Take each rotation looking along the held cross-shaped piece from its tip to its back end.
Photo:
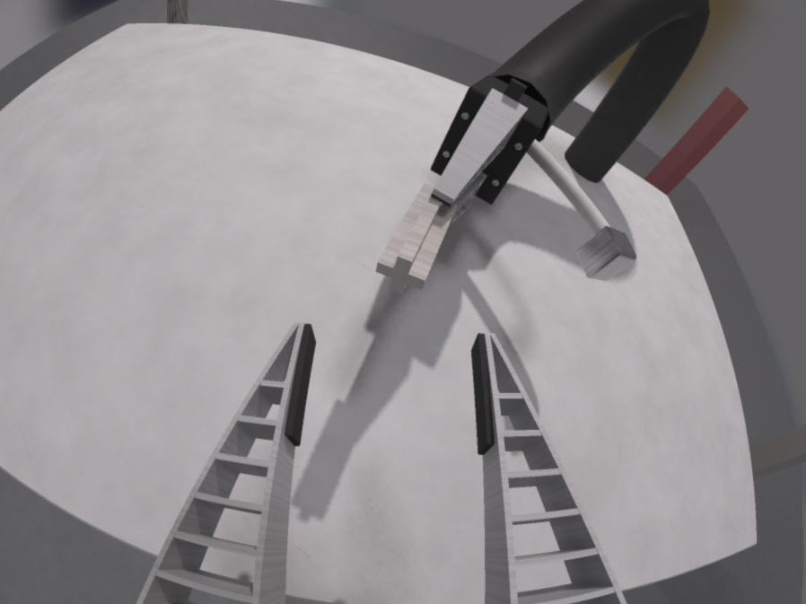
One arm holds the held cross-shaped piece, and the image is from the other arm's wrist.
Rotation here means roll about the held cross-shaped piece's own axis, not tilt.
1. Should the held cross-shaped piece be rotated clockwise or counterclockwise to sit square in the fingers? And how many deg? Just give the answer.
Clockwise, 7°
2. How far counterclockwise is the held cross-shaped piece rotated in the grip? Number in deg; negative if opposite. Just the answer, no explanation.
7
